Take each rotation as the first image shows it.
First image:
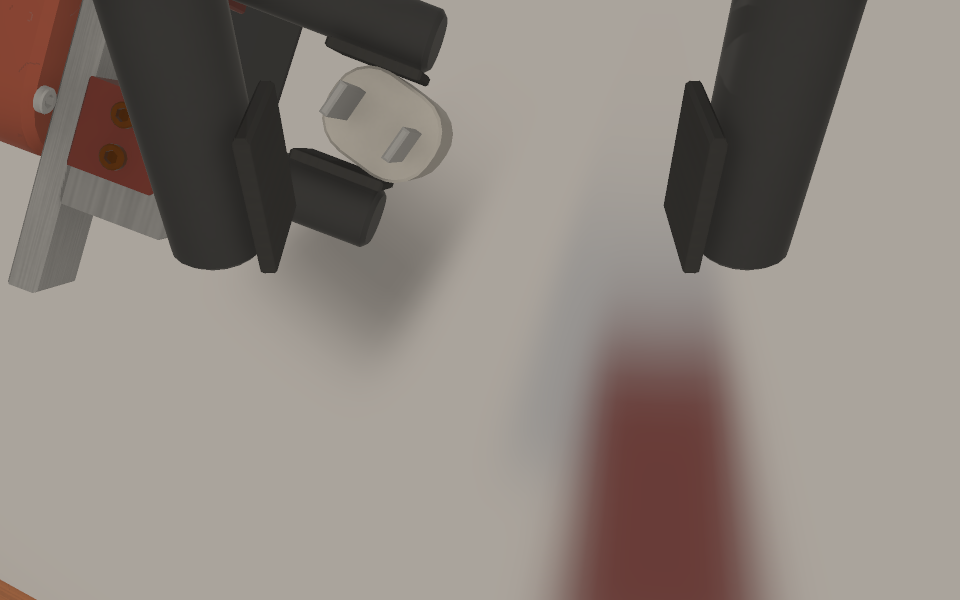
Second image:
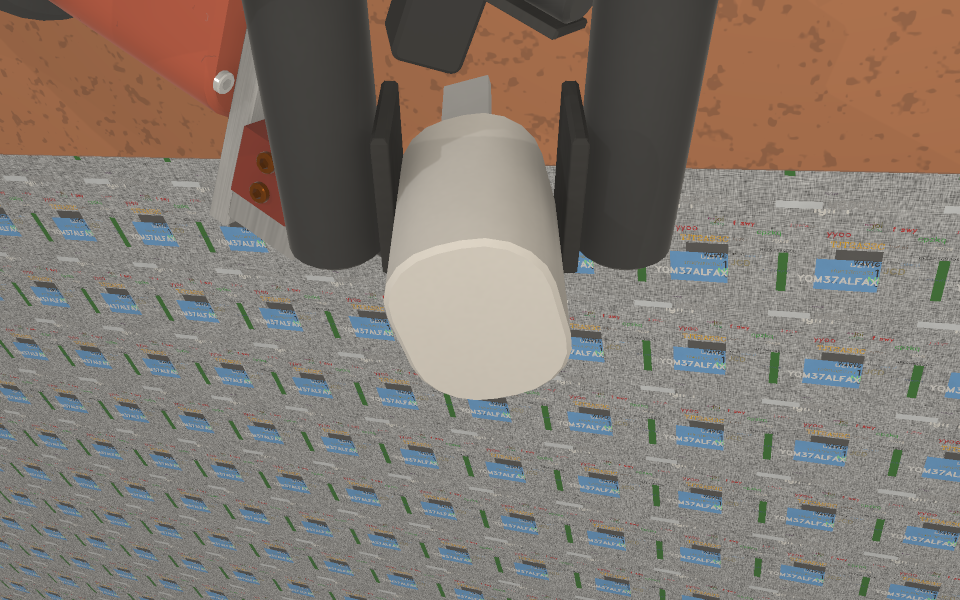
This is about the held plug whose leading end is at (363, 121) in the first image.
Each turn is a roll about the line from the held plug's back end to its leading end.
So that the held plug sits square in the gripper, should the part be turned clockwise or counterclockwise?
counterclockwise
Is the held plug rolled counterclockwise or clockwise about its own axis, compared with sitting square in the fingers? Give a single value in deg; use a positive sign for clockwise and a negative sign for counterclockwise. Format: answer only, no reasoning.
16
